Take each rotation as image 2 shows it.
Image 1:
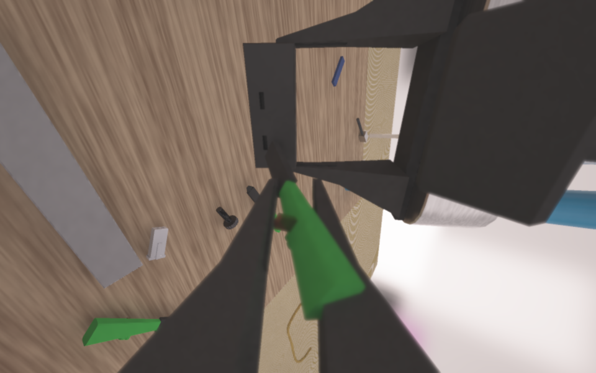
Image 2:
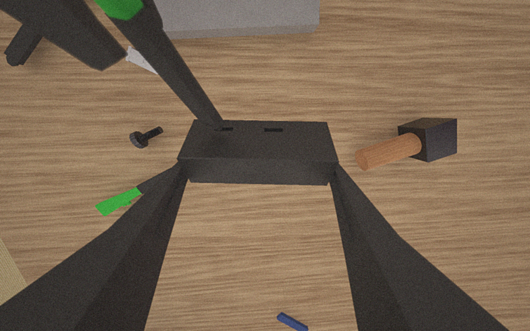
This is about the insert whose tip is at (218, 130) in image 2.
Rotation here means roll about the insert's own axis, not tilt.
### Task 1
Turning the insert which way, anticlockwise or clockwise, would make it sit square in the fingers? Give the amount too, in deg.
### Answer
31° anticlockwise
